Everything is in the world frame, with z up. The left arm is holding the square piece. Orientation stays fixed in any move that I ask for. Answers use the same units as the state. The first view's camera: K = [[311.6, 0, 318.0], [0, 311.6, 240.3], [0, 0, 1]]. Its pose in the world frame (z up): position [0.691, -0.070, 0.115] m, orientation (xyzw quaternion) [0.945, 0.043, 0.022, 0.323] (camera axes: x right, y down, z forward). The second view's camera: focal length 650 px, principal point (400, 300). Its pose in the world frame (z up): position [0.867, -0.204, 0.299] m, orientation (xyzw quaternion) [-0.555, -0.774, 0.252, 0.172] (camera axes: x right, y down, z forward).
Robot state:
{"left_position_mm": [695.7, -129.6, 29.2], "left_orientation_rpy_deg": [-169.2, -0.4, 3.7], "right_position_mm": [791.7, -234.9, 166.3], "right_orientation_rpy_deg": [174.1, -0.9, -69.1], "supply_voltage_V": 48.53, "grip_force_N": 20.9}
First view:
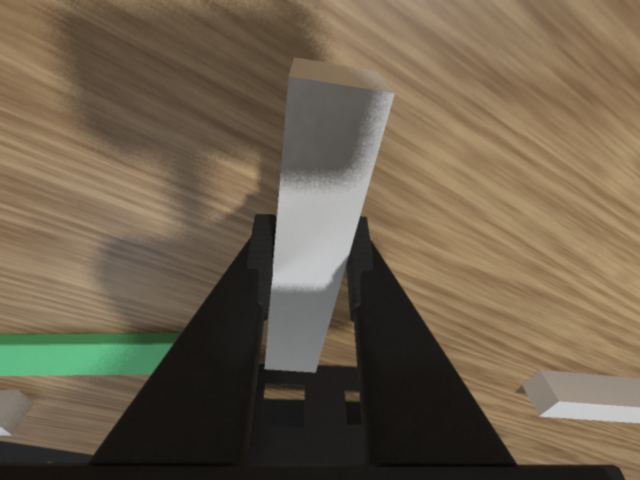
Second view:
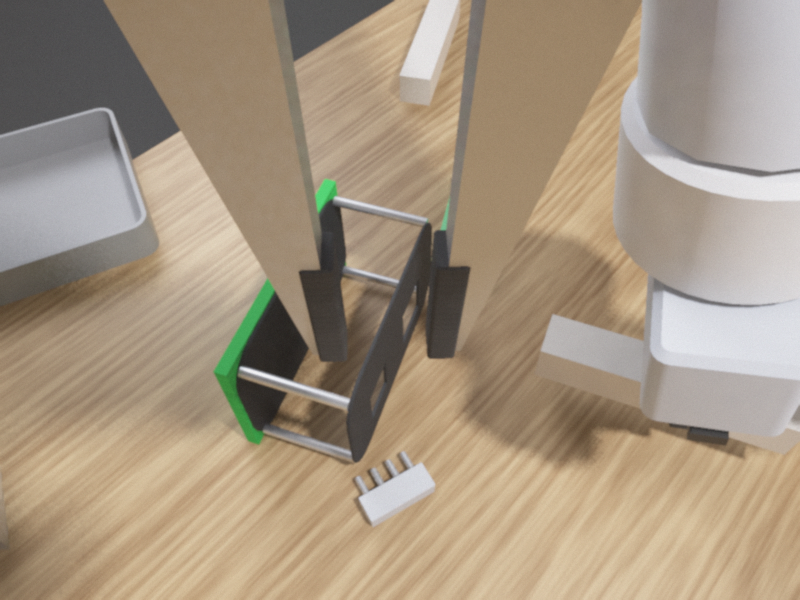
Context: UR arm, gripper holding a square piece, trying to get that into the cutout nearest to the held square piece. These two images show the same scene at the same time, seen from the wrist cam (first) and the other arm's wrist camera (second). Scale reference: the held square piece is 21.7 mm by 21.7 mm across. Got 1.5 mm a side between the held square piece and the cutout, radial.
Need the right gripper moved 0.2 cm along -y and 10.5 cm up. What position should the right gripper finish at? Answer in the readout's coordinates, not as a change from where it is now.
[791.7, -236.9, 271.3]
